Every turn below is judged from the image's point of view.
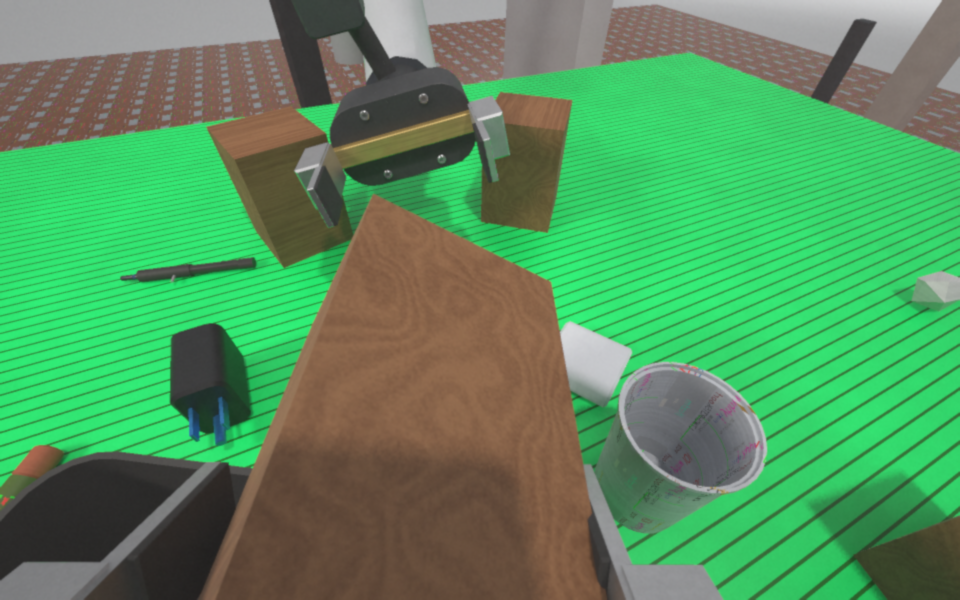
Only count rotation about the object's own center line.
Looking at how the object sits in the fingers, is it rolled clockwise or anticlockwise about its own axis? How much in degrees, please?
Clockwise, 30°
